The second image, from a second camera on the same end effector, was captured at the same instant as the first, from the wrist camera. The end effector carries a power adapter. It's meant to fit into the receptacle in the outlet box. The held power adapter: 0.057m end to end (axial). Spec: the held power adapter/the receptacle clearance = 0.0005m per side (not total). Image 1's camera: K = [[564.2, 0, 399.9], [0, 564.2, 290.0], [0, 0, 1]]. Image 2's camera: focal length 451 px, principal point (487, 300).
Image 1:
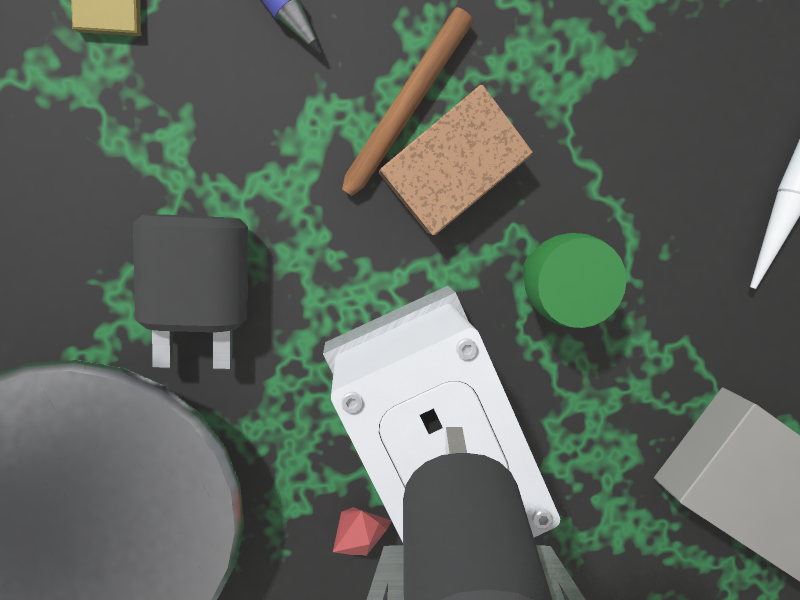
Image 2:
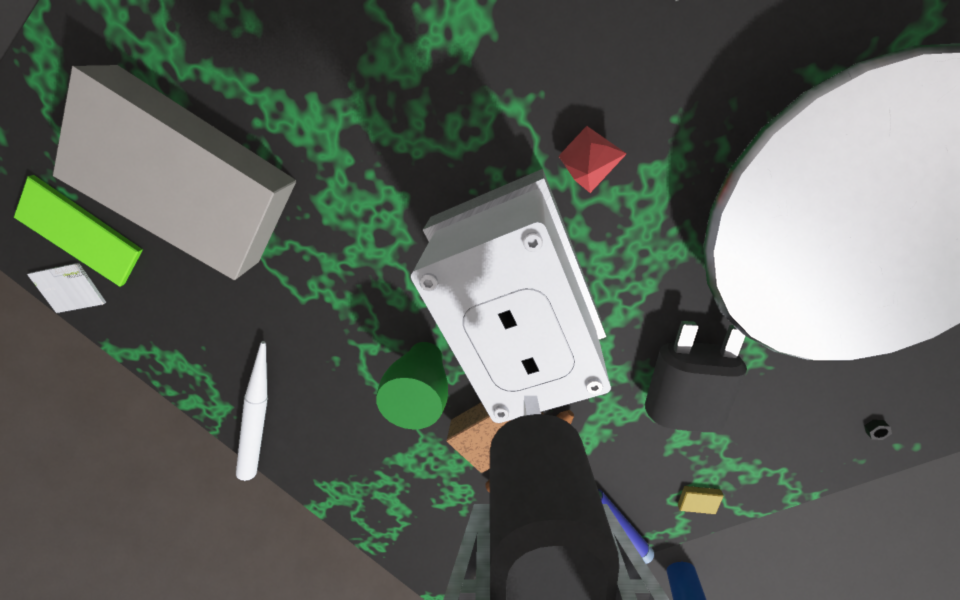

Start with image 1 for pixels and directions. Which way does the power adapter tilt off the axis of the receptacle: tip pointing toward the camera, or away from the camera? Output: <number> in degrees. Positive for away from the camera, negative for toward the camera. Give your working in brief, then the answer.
If it were straight, the power adapter would be seen about 29° from end-on
It's seen about 37° from end-on
Its back end leans 37 - 29 = 8° away from the camera, so its tip points toward the camera
Final answer: -8

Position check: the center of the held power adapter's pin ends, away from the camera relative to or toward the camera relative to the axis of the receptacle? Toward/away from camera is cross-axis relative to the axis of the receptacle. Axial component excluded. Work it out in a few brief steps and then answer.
Image 1: tip at (452, 474), receptacle at (445, 451)
Image 2: tip at (528, 434), receptacle at (519, 343)
Let g be the gap along the axis, d the offset away from image 1's camera, and s the offset to the right in image 1
s ≈ -0.4 mm
In image 1 it looks 5.9 mm out along the axis: 0.45 g + 0.89 d = 5.9
In image 2 it looks 28.1 mm out along the axis: 0.56 g - 0.78 d + 0.28 s = 28.1
Solving: g = 35.0 mm, d = -11.1 mm
Final answer: Toward

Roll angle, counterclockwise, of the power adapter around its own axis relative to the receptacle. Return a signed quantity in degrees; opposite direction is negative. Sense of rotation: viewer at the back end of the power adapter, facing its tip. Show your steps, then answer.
Across its tip, its midline runs from (444, 474) to (460, 474)
Matched to the receptacle, that would run from (444, 477) to (459, 471)
So it's rolled about 24° clockwise
Final answer: -24

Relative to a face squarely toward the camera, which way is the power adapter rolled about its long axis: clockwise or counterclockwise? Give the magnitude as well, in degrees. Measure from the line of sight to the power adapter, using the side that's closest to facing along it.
Clockwise, 8 deg

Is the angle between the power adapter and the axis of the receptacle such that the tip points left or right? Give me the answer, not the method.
Right
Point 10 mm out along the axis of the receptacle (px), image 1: (450, 465)
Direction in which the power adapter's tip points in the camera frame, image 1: [0.00, -0.32, 0.95]
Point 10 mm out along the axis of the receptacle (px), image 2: (518, 359)
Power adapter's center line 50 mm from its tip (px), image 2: (550, 580)
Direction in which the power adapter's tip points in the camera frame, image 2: [0.00, -0.32, 0.95]
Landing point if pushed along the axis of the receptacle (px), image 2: (529, 366)
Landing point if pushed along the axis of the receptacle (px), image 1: (432, 420)

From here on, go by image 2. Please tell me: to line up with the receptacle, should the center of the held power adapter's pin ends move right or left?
Left

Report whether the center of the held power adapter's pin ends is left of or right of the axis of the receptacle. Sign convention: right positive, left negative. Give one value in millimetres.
3.9
